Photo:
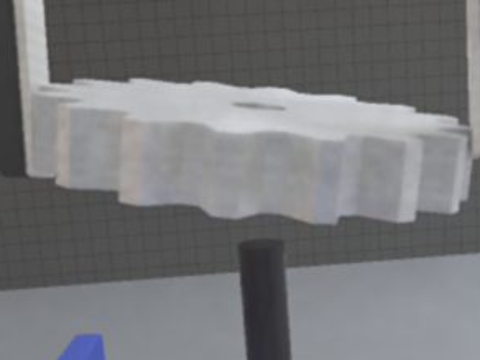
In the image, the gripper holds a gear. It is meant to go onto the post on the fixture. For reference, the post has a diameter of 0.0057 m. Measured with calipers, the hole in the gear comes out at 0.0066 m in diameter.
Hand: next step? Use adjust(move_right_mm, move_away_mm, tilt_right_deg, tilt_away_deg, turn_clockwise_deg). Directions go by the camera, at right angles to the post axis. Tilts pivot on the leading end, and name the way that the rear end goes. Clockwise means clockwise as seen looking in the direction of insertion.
adjust(0.3, 3.6, -8, 1, 0)
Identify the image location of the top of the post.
(260, 243)
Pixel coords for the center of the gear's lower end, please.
(253, 176)
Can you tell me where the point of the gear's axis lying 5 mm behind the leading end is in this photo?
(256, 133)
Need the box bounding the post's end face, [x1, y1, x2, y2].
[237, 238, 283, 248]
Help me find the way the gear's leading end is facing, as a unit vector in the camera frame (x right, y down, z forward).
[-0.10, 0.94, 0.32]
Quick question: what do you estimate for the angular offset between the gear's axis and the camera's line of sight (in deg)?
81°
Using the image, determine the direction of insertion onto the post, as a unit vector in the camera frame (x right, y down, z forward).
[0.05, 0.95, 0.31]
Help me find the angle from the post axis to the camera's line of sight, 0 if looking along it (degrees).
78°
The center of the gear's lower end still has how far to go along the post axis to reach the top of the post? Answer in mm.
8.7 mm
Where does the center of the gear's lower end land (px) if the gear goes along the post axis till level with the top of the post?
(258, 250)
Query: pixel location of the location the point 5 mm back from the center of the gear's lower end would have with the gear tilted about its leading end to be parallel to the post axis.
(249, 133)
